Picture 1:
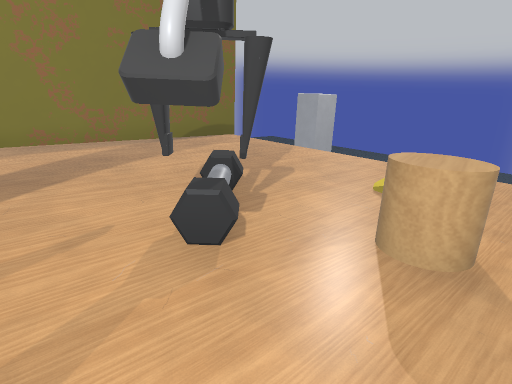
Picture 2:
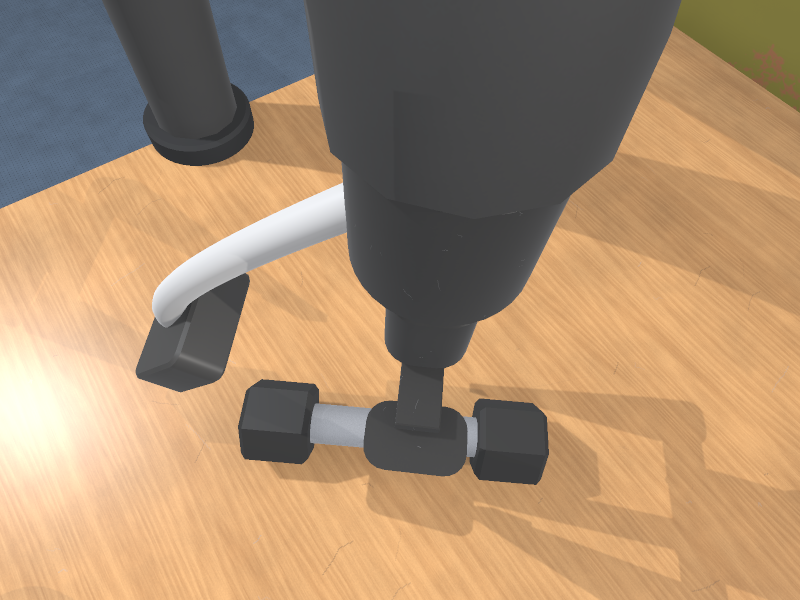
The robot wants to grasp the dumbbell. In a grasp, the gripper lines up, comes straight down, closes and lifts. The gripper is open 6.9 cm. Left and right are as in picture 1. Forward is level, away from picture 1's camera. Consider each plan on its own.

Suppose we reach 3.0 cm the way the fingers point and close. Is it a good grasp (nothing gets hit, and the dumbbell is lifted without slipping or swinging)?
Yes.

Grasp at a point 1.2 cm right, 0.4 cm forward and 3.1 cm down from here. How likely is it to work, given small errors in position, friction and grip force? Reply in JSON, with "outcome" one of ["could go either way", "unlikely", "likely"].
{"outcome": "likely"}

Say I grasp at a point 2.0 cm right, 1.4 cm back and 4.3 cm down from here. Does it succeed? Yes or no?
Yes

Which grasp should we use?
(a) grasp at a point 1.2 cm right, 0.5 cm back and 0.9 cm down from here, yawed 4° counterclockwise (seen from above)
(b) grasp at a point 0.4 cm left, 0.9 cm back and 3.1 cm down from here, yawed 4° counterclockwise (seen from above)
(b)
